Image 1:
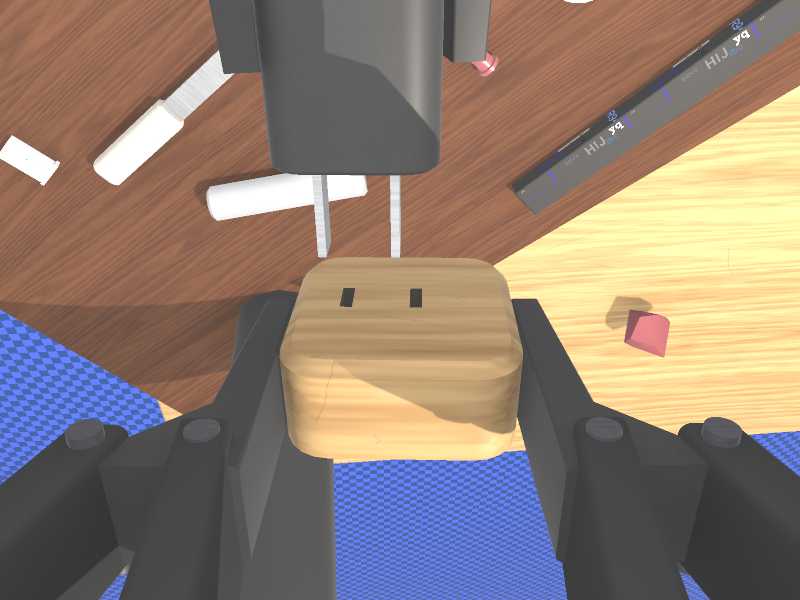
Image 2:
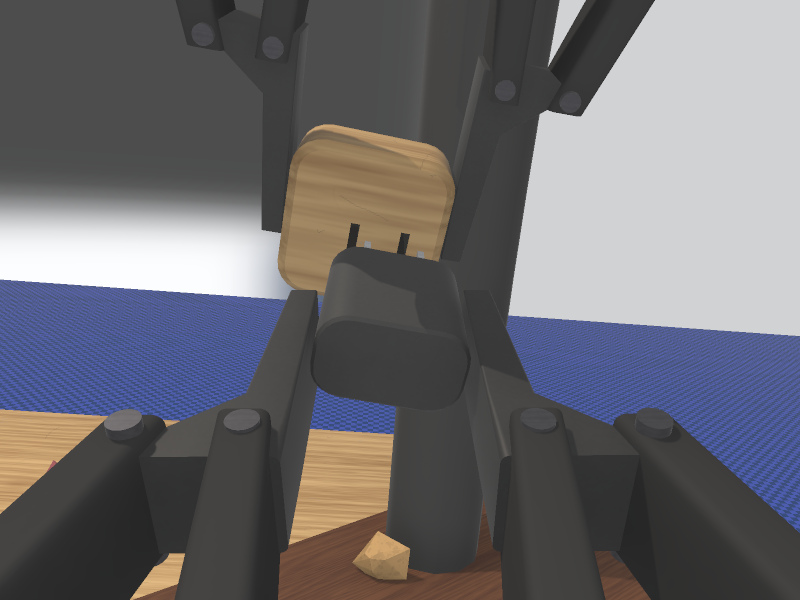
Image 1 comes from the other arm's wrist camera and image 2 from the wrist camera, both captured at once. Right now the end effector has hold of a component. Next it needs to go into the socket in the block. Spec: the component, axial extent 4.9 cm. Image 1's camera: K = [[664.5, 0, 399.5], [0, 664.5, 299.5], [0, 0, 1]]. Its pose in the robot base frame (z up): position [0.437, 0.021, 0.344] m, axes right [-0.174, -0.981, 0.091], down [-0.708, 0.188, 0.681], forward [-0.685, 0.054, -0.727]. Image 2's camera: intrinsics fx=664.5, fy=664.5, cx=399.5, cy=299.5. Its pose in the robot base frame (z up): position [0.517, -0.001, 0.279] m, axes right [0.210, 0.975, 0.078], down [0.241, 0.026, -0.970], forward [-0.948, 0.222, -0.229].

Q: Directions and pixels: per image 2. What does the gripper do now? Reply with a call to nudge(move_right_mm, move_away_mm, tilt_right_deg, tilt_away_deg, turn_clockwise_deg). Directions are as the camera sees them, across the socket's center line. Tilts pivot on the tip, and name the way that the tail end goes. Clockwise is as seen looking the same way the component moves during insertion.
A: nudge(-3.6, -0.2, 0, 0, 0)

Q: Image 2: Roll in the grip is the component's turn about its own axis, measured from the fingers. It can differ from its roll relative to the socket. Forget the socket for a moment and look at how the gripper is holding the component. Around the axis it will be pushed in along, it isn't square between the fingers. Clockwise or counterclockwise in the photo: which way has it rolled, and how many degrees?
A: clockwise, 11 degrees

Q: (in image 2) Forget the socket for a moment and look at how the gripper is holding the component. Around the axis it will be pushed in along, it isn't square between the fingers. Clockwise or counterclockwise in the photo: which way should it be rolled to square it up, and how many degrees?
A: counterclockwise, 11 degrees
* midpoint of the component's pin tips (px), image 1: [360, 251]
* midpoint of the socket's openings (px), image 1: [381, 297]
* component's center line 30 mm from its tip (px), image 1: [353, 76]
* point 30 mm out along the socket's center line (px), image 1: [378, 137]
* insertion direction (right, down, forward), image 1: [0.01, 0.87, 0.50]
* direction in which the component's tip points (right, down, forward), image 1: [0.01, 0.86, 0.50]
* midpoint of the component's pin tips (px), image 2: [391, 257]
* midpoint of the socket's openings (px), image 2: [378, 241]
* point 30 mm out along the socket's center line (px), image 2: [374, 293]
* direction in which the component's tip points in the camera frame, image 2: [0.00, -0.44, 0.90]
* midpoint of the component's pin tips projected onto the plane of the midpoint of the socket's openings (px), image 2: [392, 242]
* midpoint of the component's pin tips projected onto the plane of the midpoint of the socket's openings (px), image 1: [362, 298]
